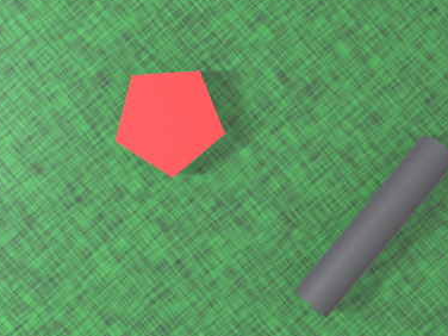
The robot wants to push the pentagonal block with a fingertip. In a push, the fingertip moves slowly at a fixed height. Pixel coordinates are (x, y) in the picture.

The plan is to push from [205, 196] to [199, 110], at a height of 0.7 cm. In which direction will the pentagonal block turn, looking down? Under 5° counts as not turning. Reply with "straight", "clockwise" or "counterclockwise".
counterclockwise
